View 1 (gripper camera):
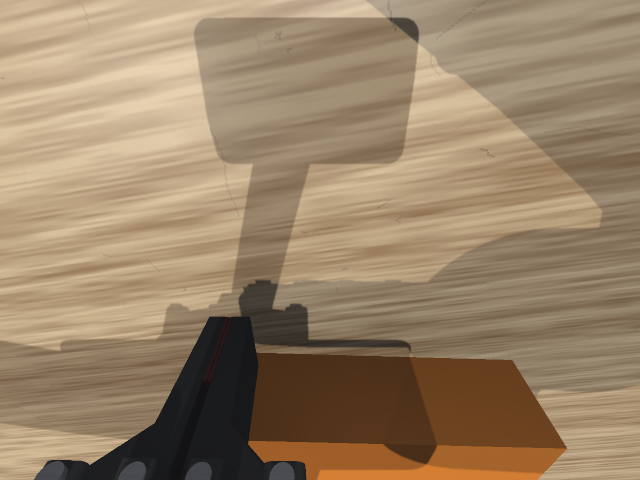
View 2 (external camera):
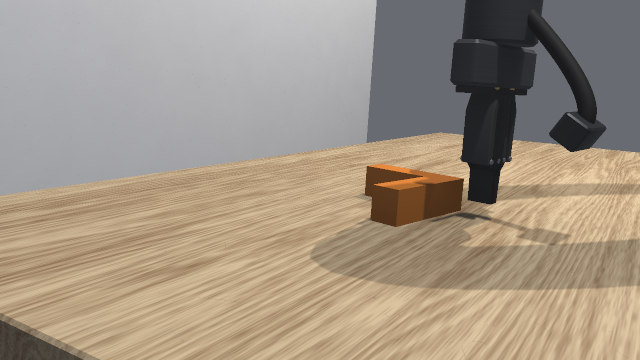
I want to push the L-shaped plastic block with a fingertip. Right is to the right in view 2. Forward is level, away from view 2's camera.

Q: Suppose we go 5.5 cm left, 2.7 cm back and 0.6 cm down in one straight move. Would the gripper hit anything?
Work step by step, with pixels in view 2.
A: Path of the gripper's tip: [481, 201] to [429, 210]
Height above the table: 1.4 cm to 0.8 cm
After 3.1 cm, a finger hits the L-shaped plastic block at [451, 180].
Answer: Yes.
